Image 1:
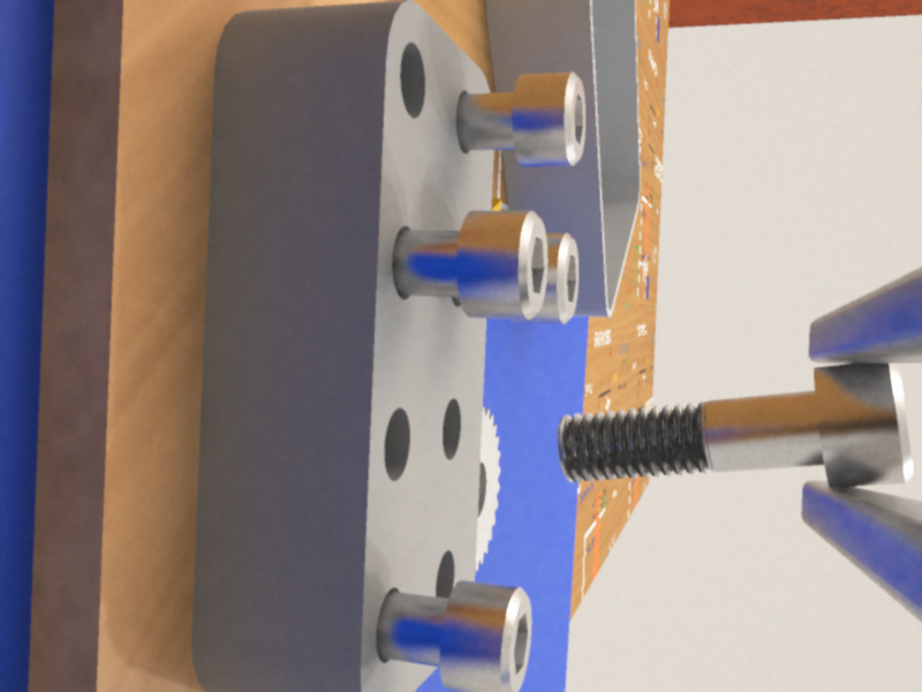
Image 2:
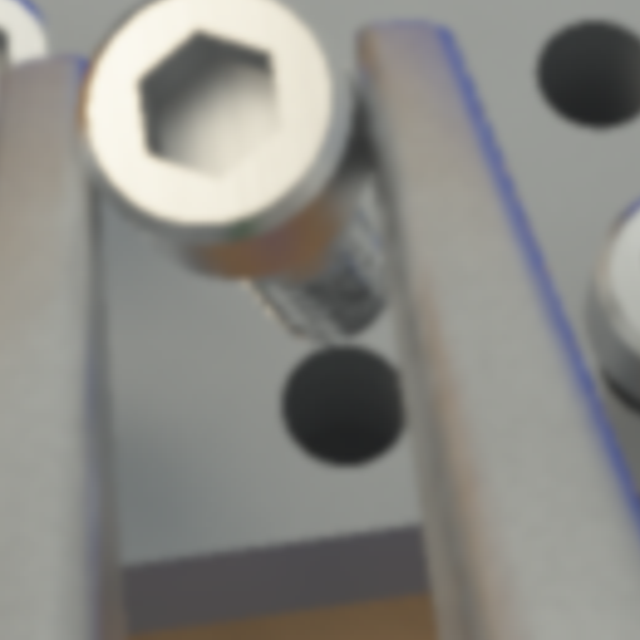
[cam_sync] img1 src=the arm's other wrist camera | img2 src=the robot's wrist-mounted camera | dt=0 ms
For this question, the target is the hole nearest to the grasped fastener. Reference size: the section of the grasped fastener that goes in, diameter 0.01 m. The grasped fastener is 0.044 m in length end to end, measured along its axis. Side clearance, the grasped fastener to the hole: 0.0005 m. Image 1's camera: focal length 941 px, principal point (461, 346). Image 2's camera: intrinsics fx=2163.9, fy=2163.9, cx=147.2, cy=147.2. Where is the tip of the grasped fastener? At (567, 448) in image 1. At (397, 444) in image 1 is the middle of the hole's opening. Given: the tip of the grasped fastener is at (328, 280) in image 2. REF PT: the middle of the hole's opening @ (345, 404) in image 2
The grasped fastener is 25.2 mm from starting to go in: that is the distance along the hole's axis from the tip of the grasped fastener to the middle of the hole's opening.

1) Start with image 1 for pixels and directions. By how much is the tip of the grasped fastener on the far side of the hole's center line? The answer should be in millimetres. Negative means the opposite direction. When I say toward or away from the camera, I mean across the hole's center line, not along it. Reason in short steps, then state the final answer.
Image 1: tip at (567, 448), hole at (397, 444)
Image 2: tip at (328, 280), hole at (345, 404)
Let g be the gap along the axis, d the offset away from image 1's camera, and s the offset downward in image 1
s ≈ -1.3 mm
In image 1 it looks 24.2 mm out along the axis: 0.94 g + 0.35 d = 24.2
In image 2 it looks 9.1 mm out along the axis: 0.3 g + 0.95 d + 0.05 s = 9.1
Solving: g = 25.1 mm, d = 1.7 mm
=> 1.7
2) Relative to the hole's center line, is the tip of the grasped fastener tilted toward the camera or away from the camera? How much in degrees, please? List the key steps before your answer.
If it were straight, the grasped fastener would be seen about 80° from end-on
It's seen about 72° from end-on
Its tail end leans 80 - 72 = 8° toward the camera, so its tip points away from the camera
=> 8 degrees away
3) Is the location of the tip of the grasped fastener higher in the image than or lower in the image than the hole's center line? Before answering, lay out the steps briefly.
Tip at (567, 448), hole at (397, 444)
Gap along the axis ≈ 25.2 mm
Pushed straight in, it lands at (402, 435)
Its miss has a component of 8.7 px up in the image
Scale that way ≈ 6.71 px/mm
Offset = 8.7 / 6.71 = 1.3 mm
=> higher
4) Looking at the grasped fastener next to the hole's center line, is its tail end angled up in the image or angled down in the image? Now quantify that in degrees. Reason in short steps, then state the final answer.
Tip at (567, 448)
30 mm back along its center line: (786, 430)
If it were straight, that would be at (788, 466)
The difference has a component of 34.9 px up in the image
At about 7.6 px/mm, that's 34.9 / 7.6 = 4.6 mm
Its tail end leans asin(4.6 / 30) = 9° that way, so its tip points down in the image
=> 9 degrees up
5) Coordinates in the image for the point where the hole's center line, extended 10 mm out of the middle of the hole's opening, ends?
(461, 449)
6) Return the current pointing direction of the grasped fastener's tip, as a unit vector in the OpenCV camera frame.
[-0.91, 0.12, 0.39]
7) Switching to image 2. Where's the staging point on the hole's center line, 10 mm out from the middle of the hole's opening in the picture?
(345, 367)
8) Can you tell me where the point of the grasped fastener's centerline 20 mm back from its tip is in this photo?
(282, 212)
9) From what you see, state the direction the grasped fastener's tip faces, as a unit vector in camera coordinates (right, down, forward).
[0.23, 0.28, 0.93]
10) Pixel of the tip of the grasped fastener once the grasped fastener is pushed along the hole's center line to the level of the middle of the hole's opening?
(328, 386)
